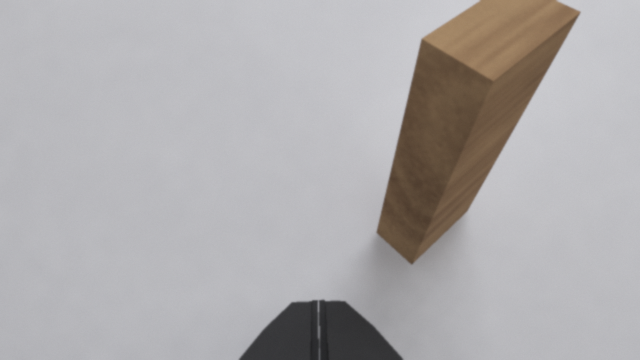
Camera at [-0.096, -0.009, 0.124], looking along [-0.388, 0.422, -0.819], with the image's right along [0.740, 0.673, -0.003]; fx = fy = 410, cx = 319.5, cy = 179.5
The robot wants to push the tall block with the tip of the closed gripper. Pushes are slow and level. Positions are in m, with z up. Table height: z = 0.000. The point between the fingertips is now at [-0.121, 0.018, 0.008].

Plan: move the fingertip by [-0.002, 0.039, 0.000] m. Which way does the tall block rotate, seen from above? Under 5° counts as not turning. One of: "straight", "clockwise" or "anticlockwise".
clockwise
